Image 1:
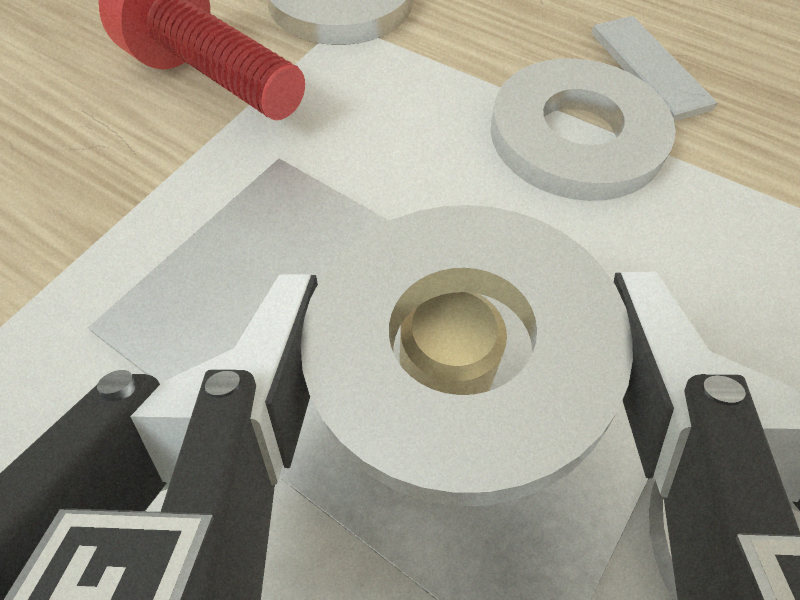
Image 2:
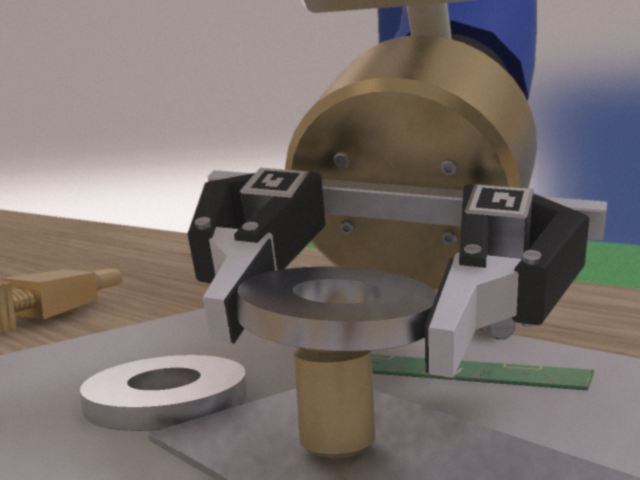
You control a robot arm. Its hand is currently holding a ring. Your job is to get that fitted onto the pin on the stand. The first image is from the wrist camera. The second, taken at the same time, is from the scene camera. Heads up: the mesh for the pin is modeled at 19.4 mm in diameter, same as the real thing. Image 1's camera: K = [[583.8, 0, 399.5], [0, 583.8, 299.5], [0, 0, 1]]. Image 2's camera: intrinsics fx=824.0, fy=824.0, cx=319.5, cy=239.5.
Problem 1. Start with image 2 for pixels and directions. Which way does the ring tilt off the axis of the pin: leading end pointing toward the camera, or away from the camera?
Away
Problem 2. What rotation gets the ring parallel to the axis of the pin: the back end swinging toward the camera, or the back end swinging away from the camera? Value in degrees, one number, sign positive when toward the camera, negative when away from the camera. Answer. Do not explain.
-4
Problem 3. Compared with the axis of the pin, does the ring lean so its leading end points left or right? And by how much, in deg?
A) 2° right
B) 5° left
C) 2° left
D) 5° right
B
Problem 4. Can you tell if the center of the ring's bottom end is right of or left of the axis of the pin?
Right
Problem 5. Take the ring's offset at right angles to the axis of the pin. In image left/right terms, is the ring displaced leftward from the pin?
No
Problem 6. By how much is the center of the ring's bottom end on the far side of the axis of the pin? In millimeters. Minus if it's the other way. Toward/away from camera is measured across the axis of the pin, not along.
6.7
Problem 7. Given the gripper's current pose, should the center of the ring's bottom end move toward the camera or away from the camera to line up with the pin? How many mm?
Toward, 6.7 mm
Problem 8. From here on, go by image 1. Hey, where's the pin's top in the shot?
(454,326)
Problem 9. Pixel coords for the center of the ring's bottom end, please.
(461,349)
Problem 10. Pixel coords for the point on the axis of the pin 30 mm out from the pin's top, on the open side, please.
(475,220)
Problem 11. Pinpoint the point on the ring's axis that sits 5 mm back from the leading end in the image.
(461,334)
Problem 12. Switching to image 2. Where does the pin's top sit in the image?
(332,343)
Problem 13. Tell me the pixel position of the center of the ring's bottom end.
(336,317)
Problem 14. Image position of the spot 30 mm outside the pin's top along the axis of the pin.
(325,224)
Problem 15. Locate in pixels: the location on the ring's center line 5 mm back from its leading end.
(337,299)
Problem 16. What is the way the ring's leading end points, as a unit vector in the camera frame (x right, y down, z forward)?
[-0.03, 0.98, 0.21]
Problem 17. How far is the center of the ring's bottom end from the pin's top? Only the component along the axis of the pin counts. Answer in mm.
4.8 mm
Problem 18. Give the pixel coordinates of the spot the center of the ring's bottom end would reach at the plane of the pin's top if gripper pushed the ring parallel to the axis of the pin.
(337,335)
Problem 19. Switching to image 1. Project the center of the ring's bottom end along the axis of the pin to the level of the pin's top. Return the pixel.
(459,361)
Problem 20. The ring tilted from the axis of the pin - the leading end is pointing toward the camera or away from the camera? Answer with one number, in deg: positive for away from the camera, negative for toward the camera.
-1
